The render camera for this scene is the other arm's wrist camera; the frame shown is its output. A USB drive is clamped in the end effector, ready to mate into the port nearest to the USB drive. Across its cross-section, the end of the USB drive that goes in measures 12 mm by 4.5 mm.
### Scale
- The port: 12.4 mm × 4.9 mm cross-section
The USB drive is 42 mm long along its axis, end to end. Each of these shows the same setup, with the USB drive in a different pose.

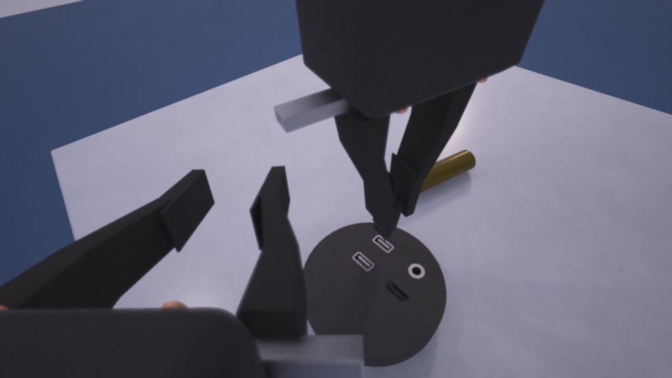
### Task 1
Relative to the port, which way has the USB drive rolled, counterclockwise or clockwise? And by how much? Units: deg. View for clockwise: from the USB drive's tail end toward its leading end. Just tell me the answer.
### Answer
4 degrees clockwise
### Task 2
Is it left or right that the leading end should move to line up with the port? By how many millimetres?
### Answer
2 mm right
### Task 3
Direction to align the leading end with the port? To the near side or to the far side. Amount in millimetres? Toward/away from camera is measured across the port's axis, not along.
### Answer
2 mm to the near side
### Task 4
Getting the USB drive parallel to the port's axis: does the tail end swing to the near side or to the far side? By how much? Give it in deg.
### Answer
9 degrees to the far side

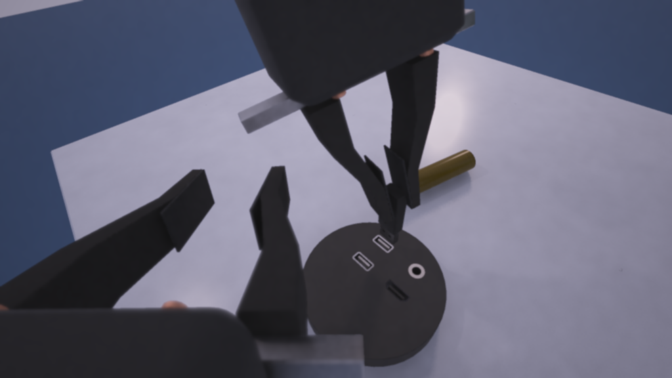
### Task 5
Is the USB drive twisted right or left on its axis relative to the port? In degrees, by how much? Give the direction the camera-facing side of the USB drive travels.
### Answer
5 degrees left
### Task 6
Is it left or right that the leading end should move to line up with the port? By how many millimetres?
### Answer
3 mm left
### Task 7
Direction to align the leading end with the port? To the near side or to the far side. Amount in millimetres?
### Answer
3 mm to the far side
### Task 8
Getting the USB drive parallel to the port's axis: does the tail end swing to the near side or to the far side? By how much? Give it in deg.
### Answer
0 degrees

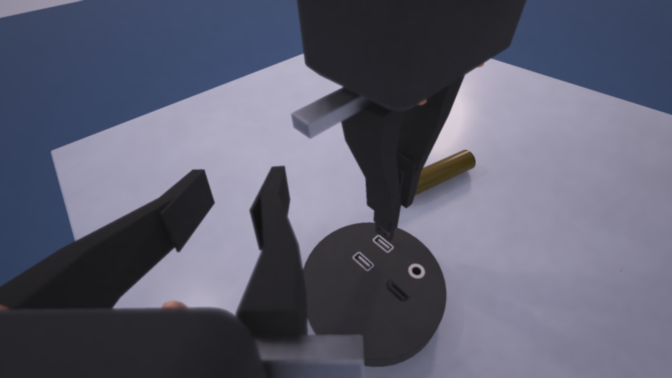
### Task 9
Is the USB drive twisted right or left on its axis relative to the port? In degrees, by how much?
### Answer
0 degrees
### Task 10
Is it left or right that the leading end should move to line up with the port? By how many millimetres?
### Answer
0 mm
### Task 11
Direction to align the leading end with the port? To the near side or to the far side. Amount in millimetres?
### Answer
0 mm
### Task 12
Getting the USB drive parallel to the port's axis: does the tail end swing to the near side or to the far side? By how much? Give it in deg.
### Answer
0 degrees

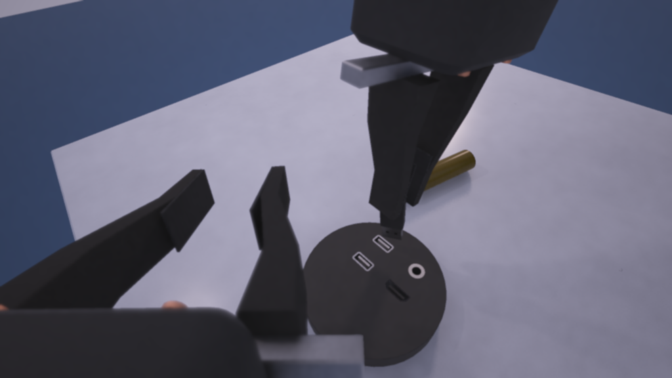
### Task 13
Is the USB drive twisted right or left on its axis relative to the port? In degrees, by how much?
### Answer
28 degrees right
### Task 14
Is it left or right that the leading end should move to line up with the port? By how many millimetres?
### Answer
5 mm left
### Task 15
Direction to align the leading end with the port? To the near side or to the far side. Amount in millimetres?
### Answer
0 mm
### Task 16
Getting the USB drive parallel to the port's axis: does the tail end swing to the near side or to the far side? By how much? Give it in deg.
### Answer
2 degrees to the near side
